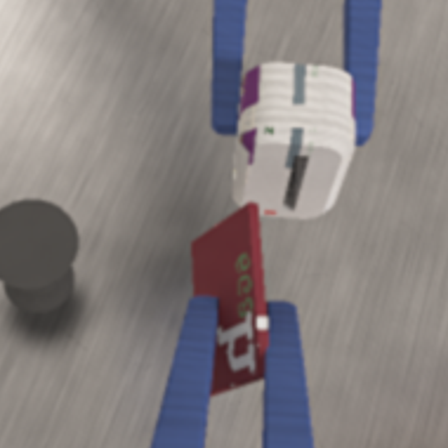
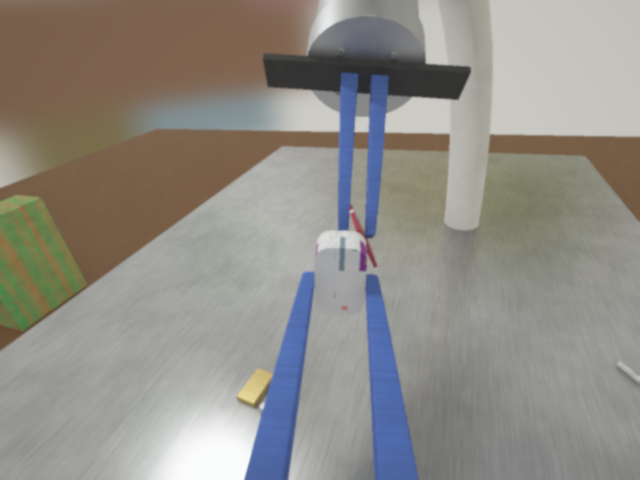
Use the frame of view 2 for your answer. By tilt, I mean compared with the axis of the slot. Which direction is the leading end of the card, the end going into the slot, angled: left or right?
right
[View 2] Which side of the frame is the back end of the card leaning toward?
Left
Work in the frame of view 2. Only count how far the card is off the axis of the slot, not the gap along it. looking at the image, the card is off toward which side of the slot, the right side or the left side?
the right side
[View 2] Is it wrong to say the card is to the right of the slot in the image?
No
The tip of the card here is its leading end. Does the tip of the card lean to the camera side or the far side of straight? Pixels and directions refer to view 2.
It leans to the camera side, by 4°.
